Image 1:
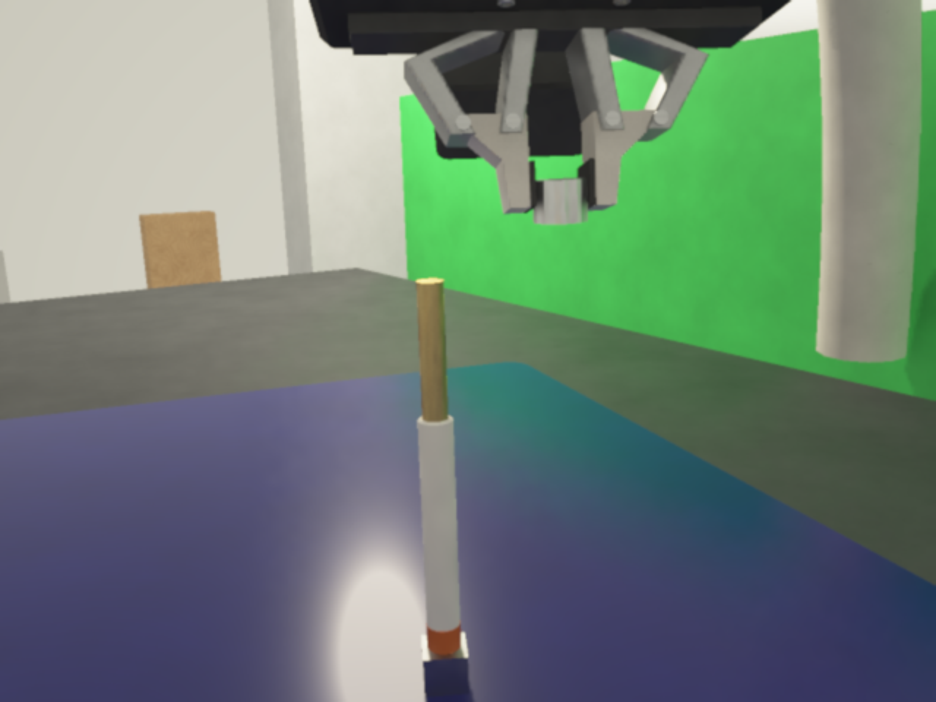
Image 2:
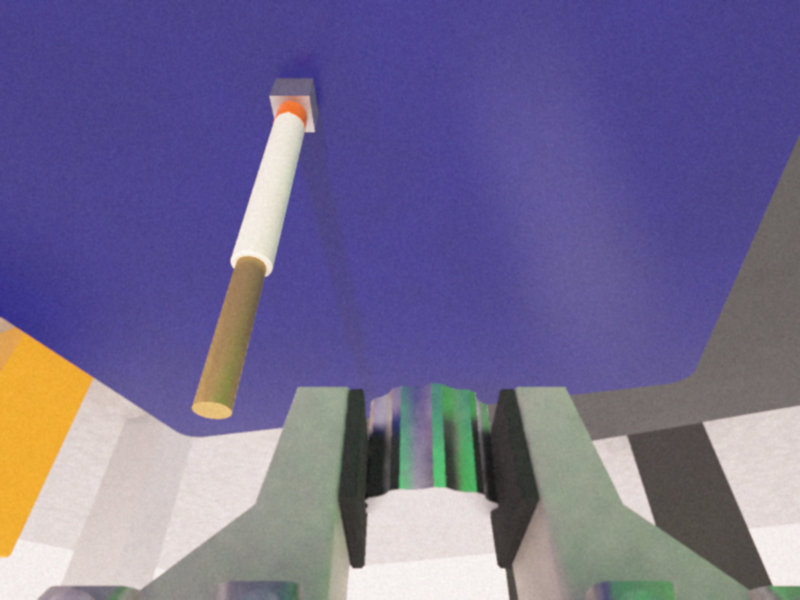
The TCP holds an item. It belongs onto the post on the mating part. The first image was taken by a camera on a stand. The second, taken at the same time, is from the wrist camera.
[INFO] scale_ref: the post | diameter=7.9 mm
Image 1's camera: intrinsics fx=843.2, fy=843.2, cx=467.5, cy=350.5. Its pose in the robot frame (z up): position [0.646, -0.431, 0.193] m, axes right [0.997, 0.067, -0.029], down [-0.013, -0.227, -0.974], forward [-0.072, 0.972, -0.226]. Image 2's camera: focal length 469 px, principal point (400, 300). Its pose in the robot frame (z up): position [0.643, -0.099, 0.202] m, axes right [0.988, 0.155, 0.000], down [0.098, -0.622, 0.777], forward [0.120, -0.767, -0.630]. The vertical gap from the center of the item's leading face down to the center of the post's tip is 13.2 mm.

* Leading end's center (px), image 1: (560, 221)
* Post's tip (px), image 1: (429, 280)
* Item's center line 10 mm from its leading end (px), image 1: (559, 189)
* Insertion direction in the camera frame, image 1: [0.03, 0.97, 0.23]
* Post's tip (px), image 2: (212, 410)
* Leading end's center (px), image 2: (427, 411)
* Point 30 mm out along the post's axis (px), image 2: (166, 576)
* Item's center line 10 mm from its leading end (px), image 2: (429, 482)
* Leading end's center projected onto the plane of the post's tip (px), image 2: (424, 337)
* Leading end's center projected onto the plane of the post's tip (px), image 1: (560, 263)
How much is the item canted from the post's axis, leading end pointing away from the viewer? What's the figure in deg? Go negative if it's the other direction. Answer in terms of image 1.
+1
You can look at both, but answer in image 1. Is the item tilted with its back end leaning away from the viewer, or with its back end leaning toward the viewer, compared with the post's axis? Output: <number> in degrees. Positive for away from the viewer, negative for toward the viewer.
-1
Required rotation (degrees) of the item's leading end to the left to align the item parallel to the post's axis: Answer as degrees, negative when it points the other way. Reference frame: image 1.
+1
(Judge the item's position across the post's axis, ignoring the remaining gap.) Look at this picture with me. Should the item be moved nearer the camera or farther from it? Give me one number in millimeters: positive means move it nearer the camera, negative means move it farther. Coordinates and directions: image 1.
+31.8 mm
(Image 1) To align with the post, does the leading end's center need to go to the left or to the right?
Left
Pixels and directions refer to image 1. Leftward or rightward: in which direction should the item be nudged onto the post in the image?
Leftward
